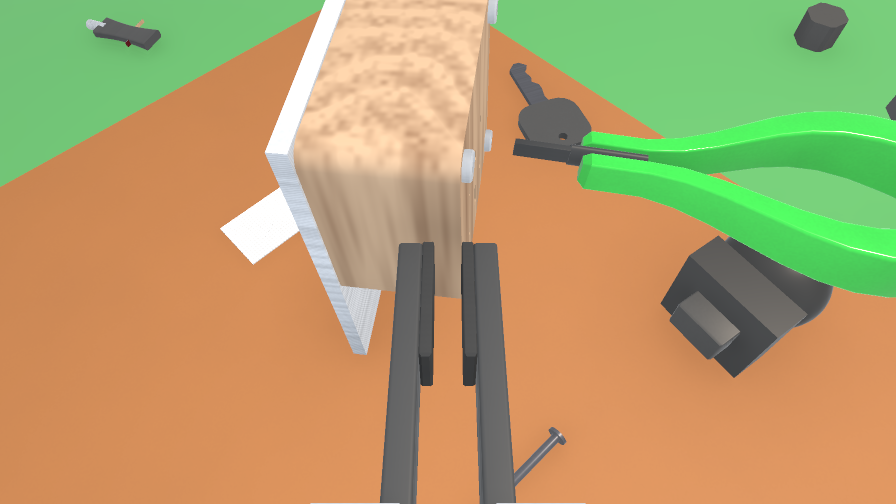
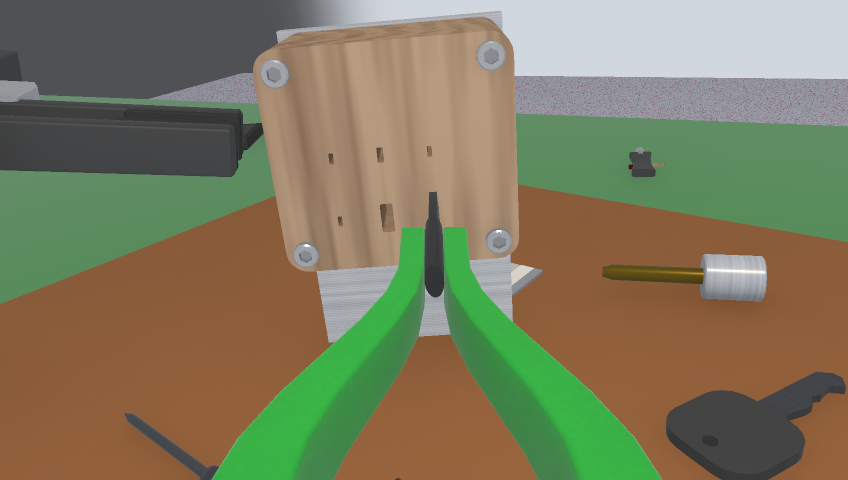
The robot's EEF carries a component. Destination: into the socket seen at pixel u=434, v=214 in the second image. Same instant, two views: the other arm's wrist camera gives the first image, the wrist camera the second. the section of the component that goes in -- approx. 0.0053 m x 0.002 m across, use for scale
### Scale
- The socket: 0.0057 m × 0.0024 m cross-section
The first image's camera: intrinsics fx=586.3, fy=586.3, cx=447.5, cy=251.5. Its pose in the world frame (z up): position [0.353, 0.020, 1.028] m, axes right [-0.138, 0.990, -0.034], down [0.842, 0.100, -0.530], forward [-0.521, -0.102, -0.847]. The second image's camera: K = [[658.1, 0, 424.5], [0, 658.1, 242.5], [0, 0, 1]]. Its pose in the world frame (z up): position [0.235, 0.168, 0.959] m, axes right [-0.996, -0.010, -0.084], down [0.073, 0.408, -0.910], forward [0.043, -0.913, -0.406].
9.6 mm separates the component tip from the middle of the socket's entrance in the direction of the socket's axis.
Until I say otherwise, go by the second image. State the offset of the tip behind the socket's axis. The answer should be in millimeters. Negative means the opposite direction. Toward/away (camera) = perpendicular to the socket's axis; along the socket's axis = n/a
-7
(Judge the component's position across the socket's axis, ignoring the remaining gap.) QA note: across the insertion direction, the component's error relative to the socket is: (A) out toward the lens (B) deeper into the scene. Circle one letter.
A
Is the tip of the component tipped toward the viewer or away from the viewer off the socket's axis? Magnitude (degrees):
5° toward
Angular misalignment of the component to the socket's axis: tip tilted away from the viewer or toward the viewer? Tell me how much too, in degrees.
5° toward
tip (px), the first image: (514, 146)
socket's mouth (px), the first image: (479, 161)
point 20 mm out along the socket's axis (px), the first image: (548, 167)
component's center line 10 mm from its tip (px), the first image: (549, 151)
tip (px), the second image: (433, 201)
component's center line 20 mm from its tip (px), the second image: (434, 240)
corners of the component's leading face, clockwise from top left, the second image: (428, 191), (436, 191), (438, 210), (430, 211)
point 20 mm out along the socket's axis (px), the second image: (435, 246)
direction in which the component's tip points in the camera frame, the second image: [0.01, -0.48, 0.88]
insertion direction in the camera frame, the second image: [0.01, -0.41, 0.91]
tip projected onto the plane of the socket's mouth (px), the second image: (433, 188)
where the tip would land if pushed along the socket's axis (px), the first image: (480, 143)
